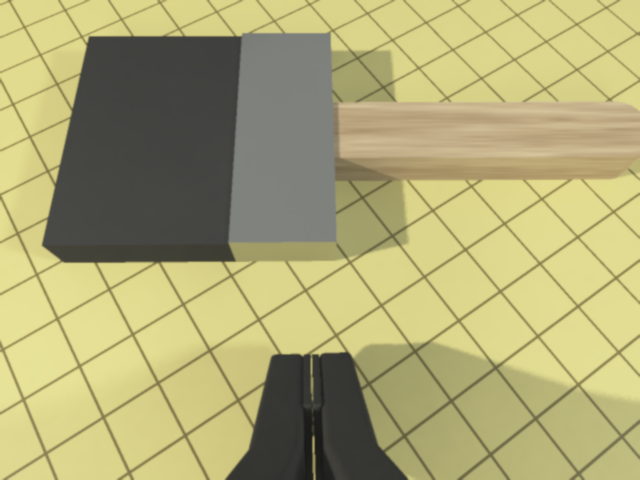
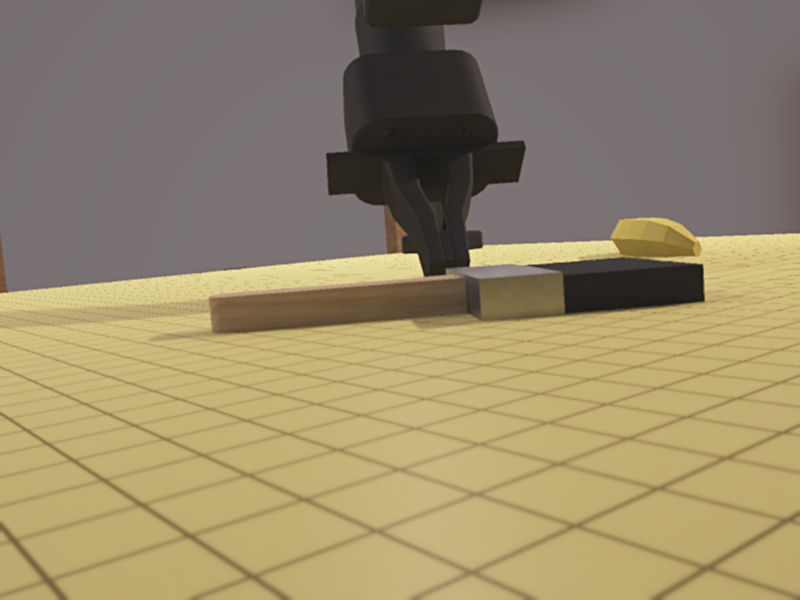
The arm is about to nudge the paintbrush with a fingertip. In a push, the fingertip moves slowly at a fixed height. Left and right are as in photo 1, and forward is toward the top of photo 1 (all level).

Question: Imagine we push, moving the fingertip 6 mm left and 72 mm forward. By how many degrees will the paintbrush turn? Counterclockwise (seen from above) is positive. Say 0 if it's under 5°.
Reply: 0
